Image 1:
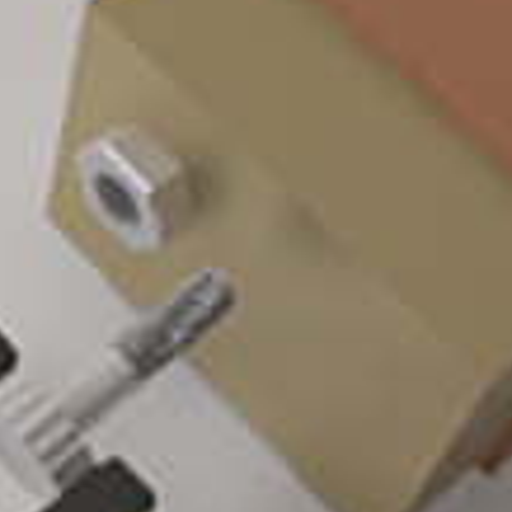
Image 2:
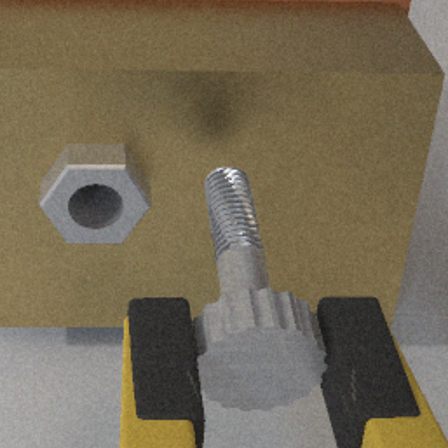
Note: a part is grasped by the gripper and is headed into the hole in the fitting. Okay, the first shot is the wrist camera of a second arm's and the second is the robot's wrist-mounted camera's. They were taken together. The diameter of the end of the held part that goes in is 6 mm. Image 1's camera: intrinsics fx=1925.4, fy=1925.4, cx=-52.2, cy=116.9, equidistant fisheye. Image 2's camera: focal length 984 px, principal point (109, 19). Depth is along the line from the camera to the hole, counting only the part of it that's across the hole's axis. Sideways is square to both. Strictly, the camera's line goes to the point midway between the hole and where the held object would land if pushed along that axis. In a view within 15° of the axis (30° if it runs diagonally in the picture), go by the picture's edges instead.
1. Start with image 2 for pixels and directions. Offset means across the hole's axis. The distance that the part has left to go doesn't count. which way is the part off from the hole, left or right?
right
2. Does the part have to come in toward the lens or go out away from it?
out
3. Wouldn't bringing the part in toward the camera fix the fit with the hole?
No
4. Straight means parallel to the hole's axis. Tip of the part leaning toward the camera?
Yes
